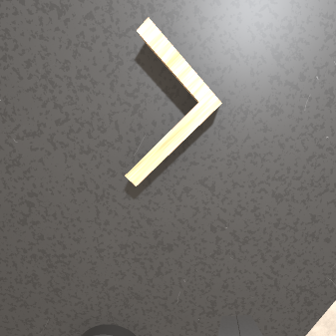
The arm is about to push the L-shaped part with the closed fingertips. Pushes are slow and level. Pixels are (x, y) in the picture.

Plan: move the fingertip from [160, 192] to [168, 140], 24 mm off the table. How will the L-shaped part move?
It slides, and turns clockwise by about 10° (seen from above).
